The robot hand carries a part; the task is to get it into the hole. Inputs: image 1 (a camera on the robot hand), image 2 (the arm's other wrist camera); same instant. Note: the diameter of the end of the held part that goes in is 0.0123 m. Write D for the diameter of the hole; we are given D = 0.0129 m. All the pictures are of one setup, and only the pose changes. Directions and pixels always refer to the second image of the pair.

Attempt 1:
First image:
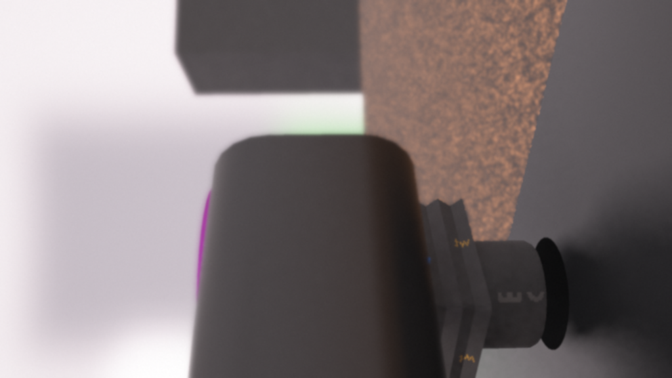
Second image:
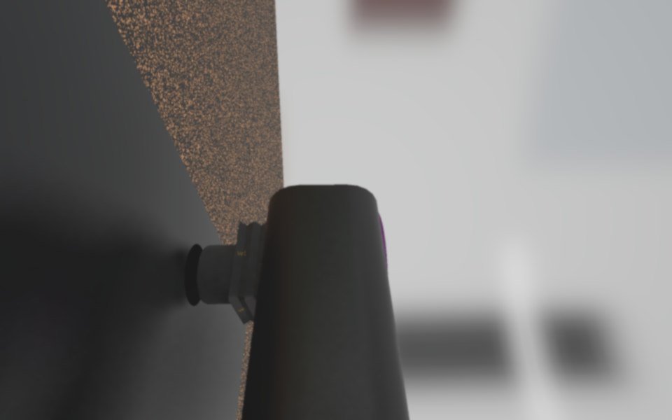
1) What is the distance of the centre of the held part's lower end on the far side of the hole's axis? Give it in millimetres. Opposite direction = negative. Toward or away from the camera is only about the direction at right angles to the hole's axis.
0
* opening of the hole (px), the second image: (196, 274)
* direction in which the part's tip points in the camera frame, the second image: [-1.00, 0.01, -0.03]

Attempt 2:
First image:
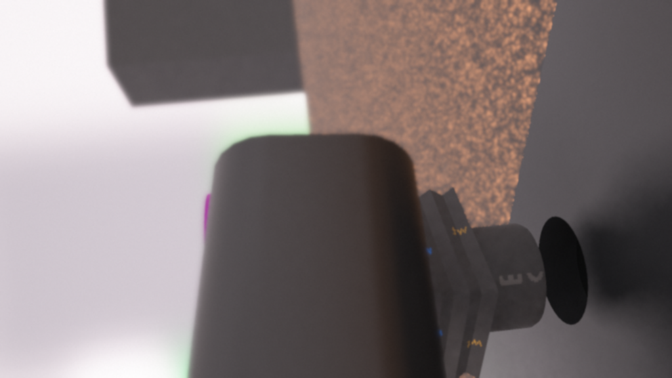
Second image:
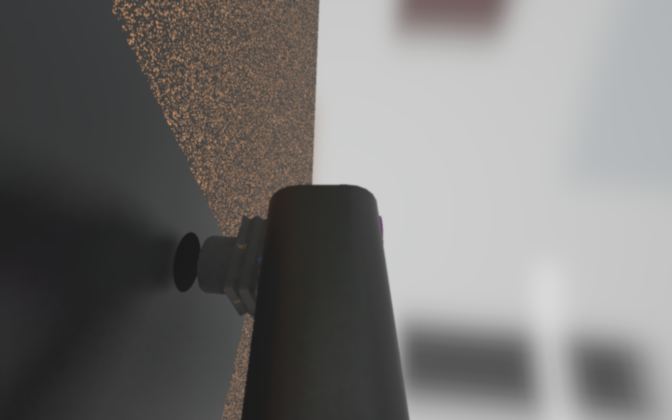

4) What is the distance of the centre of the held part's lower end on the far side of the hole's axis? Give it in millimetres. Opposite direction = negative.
0
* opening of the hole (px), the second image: (188, 261)
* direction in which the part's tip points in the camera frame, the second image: [-1.00, -0.07, 0.04]
